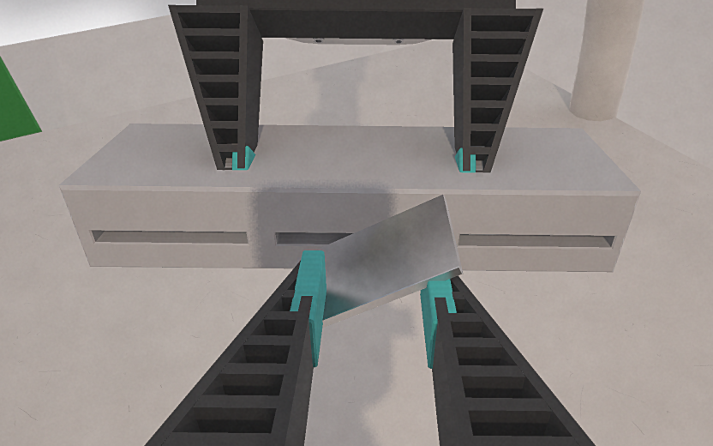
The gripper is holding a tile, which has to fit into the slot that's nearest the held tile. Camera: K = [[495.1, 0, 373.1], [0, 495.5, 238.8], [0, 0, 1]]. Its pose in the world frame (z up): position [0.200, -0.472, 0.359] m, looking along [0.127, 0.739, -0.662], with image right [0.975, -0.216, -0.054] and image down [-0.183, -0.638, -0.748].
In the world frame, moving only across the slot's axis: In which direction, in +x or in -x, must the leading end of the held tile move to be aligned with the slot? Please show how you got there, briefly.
Move right ≈ -5.2 mm, along [0.97, -0.23, -0.11]
Move away from the camera ≈ 12.0 mm, along [-0.14, -0.11, -0.98]
x: -5.2 × 0.97 + 12.0 × -0.14 = -6.7 mm
=> -x
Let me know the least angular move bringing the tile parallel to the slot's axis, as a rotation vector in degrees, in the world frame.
[-1, 0, 0]
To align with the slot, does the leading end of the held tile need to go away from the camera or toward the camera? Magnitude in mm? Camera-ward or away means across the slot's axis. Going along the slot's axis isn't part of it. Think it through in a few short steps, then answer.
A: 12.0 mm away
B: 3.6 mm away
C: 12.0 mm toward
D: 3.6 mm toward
Leading end at [369, 230], slot at [352, 239]
Gap along the axis ≈ 12.0 mm
Pushed straight in, it lands at [369, 211]
Its miss has a component of 29.4 px toward the camera
Scale that way ≈ 2.46 px/mm
Offset = 29.4 / 2.46 = 12.0 mm
=> A
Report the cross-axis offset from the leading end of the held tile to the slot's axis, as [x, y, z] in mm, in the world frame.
[-6.7, -0.1, -11.2]
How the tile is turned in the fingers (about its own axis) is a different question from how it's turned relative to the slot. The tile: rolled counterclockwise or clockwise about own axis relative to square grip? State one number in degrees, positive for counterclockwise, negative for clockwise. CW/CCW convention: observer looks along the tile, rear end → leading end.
28
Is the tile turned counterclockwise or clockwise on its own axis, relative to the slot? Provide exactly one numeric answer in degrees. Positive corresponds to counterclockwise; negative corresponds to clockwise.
28
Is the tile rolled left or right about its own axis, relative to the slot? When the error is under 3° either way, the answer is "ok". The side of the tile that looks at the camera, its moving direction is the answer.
Left
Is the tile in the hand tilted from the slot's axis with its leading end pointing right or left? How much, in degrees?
0°
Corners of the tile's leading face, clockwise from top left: [297, 257], [443, 193], [446, 200], [302, 263]
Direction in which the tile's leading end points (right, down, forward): [0.01, -0.57, 0.82]
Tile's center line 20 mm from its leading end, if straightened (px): [368, 268]
